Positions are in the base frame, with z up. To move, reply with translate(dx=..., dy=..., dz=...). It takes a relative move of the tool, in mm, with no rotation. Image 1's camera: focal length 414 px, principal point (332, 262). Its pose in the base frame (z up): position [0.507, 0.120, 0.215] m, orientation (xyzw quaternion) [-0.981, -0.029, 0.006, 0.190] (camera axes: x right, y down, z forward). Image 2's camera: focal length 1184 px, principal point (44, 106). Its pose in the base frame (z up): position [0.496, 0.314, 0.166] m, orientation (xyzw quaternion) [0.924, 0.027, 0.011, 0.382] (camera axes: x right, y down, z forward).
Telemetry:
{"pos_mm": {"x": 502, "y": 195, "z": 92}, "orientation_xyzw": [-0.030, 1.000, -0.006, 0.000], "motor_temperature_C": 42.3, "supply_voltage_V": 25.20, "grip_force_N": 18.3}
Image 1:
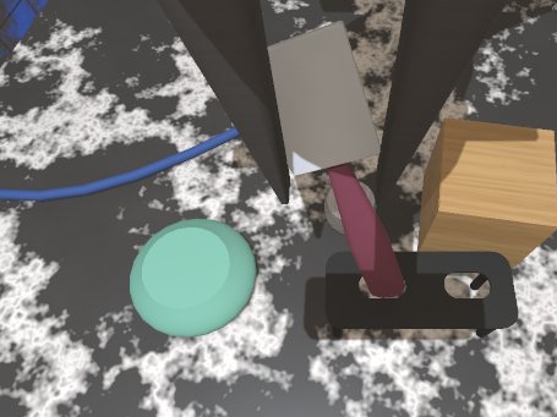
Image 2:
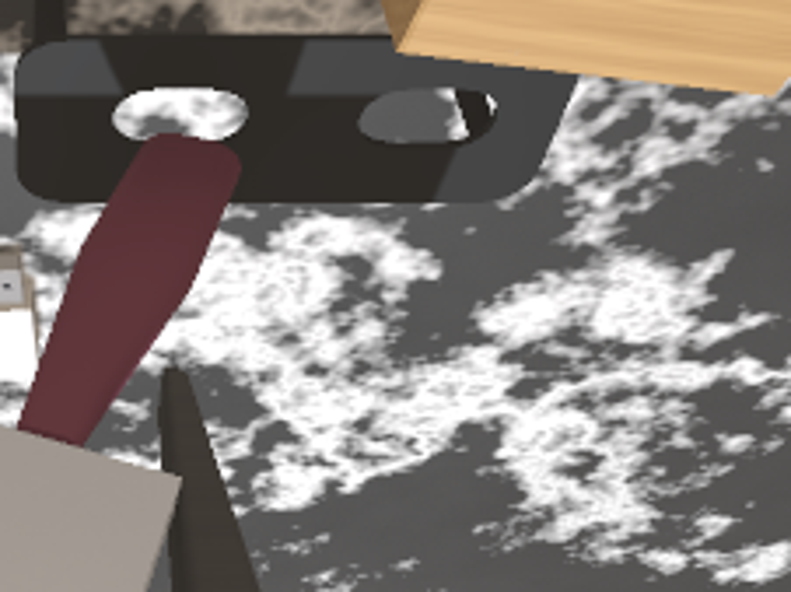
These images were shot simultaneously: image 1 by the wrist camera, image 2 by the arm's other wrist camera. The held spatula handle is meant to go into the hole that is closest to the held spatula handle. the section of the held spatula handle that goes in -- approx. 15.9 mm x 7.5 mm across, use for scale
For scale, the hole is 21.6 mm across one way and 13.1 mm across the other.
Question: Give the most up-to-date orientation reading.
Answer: [-0.030, 1.000, -0.006, 0.000]
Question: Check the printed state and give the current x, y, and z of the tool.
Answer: {"x": 502, "y": 195, "z": 92}
